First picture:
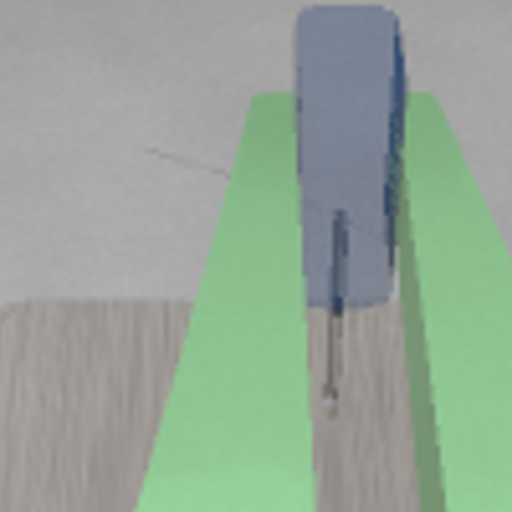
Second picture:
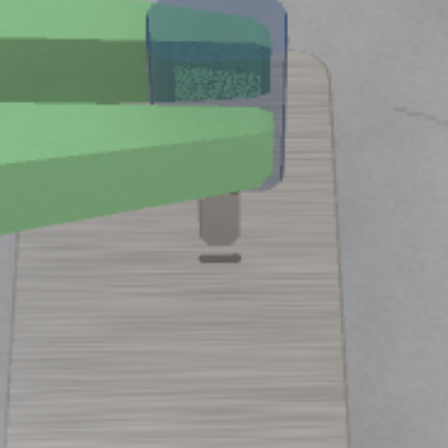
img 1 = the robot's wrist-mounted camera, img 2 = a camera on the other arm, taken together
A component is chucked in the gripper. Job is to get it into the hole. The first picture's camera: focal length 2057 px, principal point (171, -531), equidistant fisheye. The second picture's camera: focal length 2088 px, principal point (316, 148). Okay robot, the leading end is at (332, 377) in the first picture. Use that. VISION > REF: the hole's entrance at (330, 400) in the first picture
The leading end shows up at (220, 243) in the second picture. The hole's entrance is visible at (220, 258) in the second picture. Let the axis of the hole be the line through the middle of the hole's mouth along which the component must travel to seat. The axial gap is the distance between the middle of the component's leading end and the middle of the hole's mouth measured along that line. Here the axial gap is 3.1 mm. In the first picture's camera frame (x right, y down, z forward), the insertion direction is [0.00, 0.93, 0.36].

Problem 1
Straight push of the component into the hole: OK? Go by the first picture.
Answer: Yes. It's lined up and straight, so push it straight in.
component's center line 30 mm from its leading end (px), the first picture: (346, 124)
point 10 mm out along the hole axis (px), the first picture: (335, 324)
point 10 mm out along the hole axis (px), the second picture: (219, 207)
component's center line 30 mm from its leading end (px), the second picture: (217, 74)
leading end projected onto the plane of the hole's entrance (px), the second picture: (220, 258)
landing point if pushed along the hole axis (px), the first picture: (330, 400)
